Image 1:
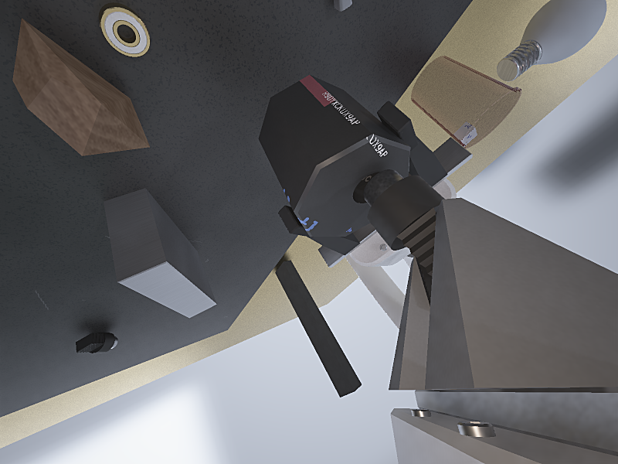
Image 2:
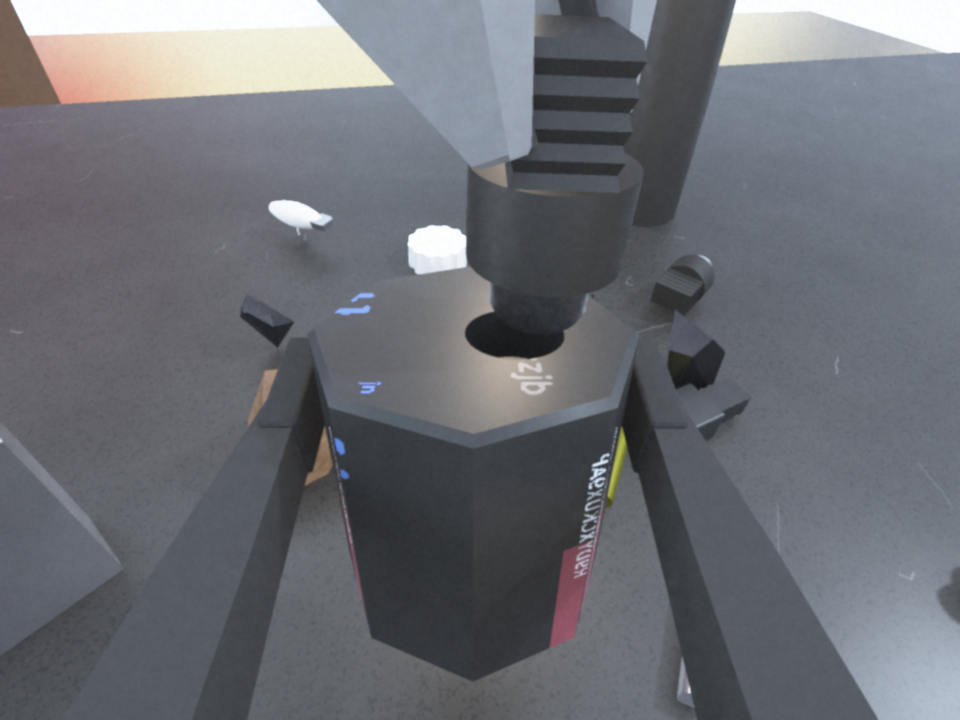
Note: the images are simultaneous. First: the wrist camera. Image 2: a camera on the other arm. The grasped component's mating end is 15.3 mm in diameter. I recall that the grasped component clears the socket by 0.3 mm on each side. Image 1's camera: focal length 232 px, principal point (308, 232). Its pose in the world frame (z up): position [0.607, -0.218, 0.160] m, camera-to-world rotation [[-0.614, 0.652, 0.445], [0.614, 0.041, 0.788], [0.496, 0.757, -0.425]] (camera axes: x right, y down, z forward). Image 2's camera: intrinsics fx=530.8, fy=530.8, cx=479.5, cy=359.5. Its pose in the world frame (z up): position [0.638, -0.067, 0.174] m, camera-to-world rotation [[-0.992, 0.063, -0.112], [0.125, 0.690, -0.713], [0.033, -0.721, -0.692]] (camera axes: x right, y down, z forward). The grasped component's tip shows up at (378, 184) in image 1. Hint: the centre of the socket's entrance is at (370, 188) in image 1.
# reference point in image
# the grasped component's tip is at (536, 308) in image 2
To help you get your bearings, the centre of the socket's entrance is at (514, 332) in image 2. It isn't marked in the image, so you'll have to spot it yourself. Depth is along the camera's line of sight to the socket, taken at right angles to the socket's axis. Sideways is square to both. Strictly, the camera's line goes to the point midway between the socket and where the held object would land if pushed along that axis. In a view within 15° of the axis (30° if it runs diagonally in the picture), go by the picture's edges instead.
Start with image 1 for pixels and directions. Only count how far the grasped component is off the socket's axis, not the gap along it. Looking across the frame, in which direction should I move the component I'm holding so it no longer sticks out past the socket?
To the left.
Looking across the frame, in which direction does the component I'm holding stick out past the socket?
To the right.
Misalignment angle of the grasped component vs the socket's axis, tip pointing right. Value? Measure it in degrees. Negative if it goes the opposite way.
-1.8
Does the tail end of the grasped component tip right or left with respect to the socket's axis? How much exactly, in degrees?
Right, 1.8°
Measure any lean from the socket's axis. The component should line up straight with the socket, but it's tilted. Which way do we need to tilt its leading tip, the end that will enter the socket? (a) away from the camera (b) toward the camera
a
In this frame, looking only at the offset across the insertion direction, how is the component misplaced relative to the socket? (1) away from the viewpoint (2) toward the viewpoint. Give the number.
2
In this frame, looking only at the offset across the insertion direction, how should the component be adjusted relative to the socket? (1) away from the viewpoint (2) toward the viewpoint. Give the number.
1
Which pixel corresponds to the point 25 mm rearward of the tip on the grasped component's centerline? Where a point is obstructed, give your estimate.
(423, 232)
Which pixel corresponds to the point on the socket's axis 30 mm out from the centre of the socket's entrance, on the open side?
(417, 245)
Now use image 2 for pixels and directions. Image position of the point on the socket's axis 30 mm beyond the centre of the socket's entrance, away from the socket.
(524, 130)
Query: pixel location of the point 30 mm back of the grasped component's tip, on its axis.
(561, 108)
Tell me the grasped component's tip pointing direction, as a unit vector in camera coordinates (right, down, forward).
[-0.04, 0.77, 0.63]
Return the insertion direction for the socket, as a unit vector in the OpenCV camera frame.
[-0.01, 0.84, 0.54]
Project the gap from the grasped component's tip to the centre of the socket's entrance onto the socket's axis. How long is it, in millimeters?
2.9 mm
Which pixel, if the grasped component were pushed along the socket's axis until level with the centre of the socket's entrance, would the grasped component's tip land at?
(535, 324)
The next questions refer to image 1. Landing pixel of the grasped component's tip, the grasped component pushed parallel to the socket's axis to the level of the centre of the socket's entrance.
(374, 179)
